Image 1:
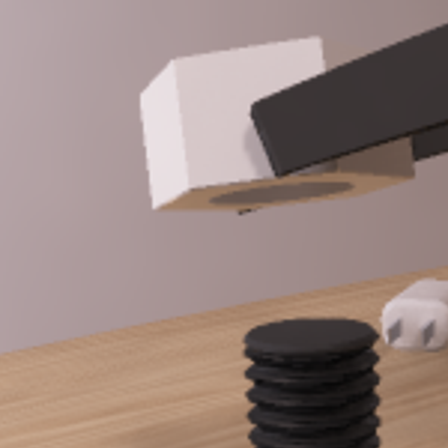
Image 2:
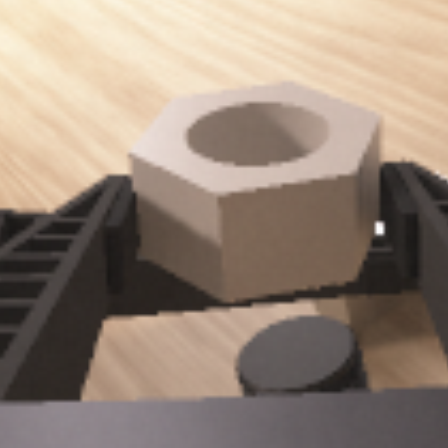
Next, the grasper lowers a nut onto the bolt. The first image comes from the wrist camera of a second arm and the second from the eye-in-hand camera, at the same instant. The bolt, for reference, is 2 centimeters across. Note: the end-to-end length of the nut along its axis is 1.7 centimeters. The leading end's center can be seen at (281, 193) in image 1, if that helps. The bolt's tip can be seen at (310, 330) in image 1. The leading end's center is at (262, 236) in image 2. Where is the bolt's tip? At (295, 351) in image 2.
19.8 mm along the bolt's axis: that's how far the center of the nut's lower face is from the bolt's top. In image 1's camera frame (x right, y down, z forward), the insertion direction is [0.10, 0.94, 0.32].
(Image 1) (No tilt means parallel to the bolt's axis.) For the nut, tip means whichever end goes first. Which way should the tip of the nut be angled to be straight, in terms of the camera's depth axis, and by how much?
Away from the camera, 11°

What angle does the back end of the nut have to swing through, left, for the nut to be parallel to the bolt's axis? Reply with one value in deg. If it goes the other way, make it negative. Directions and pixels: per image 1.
-3

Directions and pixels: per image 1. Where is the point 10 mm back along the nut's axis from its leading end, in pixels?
(273, 123)

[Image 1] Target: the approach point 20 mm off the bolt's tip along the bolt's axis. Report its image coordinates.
(301, 190)

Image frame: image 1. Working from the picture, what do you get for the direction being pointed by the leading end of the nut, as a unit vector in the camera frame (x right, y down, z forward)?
[0.11, 0.98, 0.13]

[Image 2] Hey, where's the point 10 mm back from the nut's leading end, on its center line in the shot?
(259, 176)

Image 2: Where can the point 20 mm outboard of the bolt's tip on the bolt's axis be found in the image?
(265, 244)

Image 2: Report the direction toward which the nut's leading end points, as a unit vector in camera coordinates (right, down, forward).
[0.06, 0.90, 0.42]

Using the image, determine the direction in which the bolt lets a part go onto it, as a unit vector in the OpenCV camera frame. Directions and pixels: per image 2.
[0.25, 0.87, 0.42]

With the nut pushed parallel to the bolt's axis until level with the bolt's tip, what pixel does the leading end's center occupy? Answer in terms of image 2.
(292, 340)

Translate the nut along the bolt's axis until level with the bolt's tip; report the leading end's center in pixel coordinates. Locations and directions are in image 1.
(290, 332)
